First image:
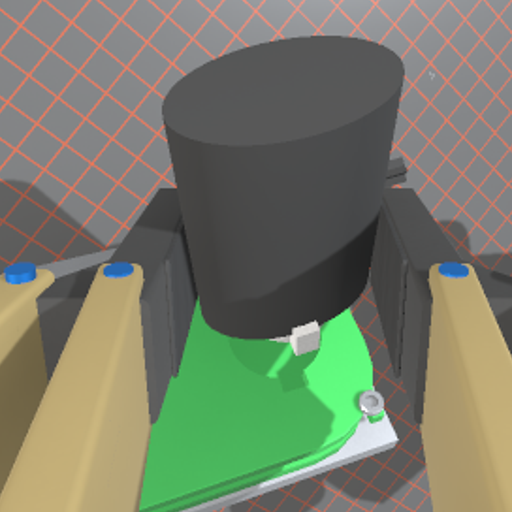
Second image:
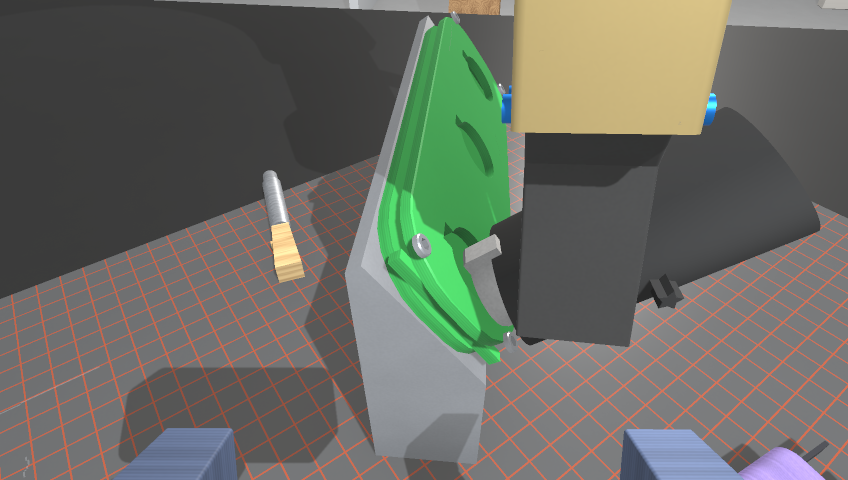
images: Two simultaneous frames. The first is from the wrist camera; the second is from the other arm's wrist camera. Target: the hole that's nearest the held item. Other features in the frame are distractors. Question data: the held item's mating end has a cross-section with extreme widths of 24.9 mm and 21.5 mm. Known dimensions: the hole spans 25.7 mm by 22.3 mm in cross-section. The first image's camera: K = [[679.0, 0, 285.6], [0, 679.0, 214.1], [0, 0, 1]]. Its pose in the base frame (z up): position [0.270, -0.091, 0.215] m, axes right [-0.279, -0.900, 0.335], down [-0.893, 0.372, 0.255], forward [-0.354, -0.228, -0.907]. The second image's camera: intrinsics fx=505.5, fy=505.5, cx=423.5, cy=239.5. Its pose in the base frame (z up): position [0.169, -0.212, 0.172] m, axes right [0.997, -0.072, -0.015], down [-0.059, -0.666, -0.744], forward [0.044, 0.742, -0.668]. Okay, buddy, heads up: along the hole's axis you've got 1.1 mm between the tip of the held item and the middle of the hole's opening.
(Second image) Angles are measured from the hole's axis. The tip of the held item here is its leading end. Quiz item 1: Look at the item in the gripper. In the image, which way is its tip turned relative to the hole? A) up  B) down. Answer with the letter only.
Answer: B

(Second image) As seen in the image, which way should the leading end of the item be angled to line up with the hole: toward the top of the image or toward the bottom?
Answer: top

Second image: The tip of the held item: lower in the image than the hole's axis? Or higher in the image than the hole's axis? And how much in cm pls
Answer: 0.8 cm lower

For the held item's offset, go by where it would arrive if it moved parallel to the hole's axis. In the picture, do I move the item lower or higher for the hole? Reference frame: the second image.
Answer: Move it higher in the picture.

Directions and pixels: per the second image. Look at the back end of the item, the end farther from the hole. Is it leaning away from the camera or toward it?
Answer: Away
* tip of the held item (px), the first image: [286, 304]
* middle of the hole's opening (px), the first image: [275, 334]
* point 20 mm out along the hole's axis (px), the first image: [282, 288]
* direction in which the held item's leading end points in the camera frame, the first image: [0.00, 0.61, 0.79]
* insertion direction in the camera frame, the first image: [-0.09, 0.63, 0.77]
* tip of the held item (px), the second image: [489, 290]
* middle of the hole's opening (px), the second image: [474, 264]
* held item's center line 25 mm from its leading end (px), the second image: [575, 251]
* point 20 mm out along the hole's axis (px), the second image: [540, 236]
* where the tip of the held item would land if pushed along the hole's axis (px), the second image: [486, 291]
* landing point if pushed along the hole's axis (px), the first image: [285, 306]
